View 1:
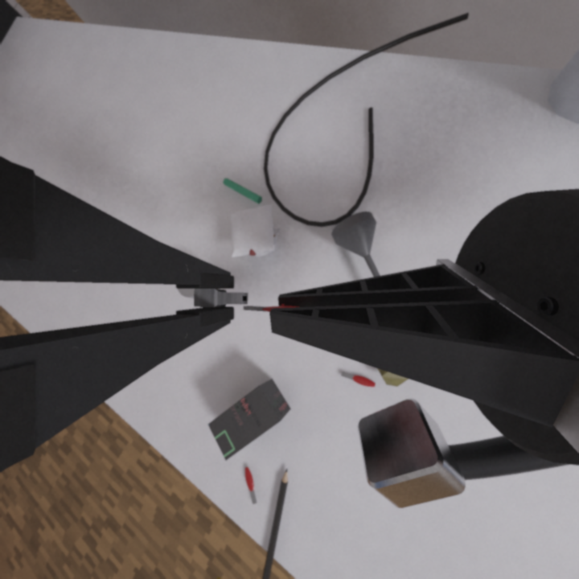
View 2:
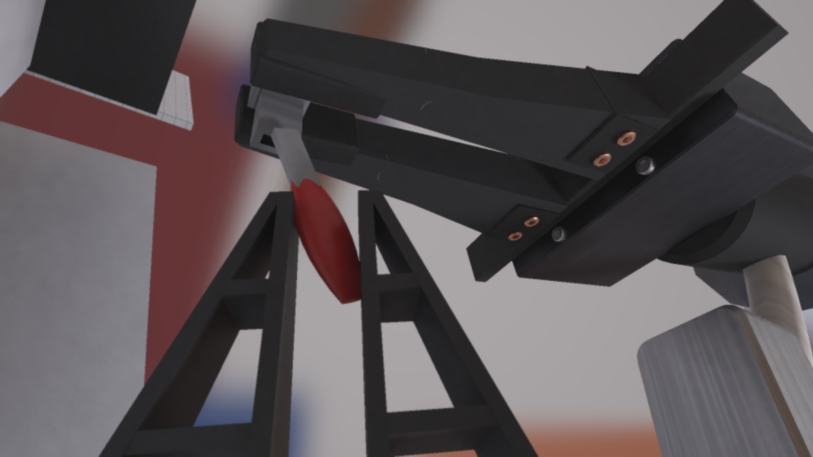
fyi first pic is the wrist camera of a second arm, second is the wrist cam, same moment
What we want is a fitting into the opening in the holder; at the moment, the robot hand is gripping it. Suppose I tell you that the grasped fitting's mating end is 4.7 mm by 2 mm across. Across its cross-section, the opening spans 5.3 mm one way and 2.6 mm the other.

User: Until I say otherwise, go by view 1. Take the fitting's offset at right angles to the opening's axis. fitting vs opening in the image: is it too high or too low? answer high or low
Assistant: low
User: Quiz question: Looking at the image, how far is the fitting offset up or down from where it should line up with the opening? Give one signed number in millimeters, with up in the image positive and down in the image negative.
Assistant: -4.4 mm
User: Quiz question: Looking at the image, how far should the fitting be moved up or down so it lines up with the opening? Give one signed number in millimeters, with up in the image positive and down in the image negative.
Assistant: +4.4 mm
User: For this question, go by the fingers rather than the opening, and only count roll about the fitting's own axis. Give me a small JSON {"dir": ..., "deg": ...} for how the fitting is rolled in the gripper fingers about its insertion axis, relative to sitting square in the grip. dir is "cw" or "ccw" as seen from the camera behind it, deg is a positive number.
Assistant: {"dir": "cw", "deg": 25.9}
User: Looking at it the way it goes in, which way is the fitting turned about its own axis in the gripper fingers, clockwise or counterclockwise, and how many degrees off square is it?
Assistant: 25.9° clockwise
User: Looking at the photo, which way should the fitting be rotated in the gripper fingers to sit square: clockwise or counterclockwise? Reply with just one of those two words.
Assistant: counterclockwise
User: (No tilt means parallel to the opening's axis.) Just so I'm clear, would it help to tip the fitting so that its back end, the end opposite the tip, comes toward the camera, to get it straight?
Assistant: No
